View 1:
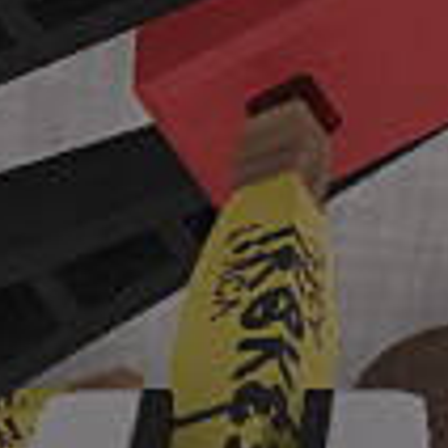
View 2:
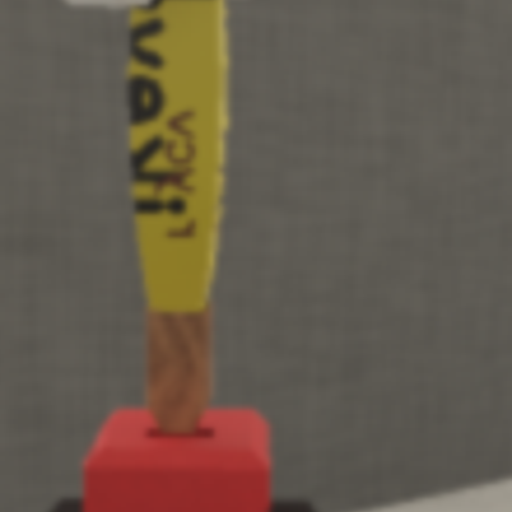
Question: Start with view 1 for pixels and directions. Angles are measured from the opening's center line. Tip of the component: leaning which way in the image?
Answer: Right

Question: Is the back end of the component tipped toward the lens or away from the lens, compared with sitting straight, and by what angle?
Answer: Away from the lens, 4°

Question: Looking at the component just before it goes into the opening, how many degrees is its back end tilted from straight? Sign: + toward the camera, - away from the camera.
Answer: -4°
